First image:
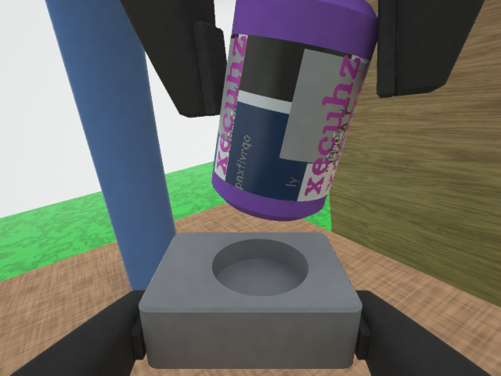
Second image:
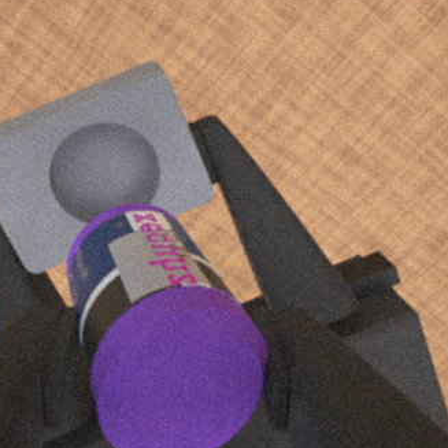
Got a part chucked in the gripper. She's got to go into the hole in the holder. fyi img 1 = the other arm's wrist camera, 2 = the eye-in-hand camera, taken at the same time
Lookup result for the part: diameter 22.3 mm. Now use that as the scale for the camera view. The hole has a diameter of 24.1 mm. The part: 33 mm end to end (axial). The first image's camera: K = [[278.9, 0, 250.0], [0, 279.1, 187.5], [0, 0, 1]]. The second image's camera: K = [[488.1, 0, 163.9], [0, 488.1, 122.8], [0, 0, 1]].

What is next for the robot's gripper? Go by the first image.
Swing the part's back end 10.5 degrees left and 3.9 degrees farther from the camera, pivoting on its leading end. Move the part 1 mm left and 8 mm farther from the camera. Then slide it straight in.
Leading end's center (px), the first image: (266, 196)
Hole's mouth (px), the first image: (260, 262)
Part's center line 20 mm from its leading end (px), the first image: (289, 93)
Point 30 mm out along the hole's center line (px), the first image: (261, 144)
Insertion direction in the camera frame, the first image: [0.00, 0.94, 0.33]
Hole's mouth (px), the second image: (105, 175)
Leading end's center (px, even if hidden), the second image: (127, 255)
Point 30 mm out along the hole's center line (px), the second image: (105, 247)
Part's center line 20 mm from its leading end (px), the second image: (160, 327)
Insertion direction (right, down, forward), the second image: [-0.12, -0.28, 0.95]
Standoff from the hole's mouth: 21 mm
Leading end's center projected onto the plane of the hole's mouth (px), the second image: (123, 205)
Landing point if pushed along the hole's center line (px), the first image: (264, 283)
